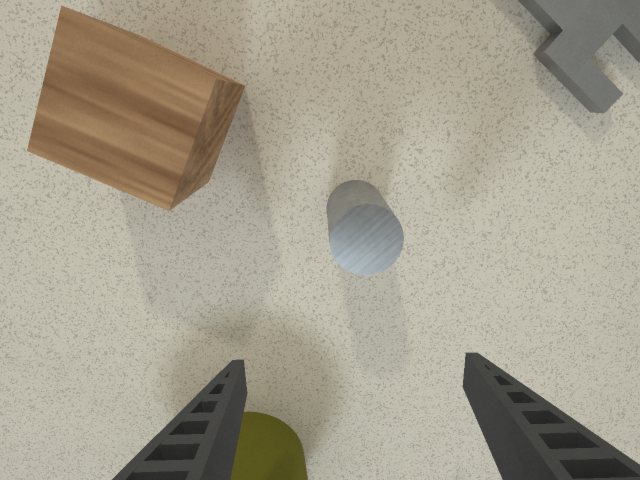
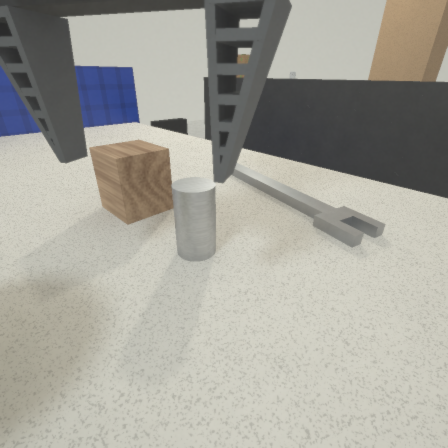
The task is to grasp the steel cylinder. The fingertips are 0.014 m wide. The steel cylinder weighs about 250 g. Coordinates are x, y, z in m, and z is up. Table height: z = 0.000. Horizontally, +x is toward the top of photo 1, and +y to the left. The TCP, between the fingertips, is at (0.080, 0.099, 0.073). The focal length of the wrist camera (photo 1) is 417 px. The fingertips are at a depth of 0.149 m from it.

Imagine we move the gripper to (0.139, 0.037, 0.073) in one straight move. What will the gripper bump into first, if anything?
Nothing

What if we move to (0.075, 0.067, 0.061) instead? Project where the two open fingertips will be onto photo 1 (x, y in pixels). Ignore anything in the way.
(333, 367) and (533, 361)

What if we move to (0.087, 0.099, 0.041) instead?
(257, 316) and (440, 310)

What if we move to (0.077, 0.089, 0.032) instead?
(282, 325) and (454, 320)

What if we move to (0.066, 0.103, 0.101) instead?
(217, 472) and (474, 464)
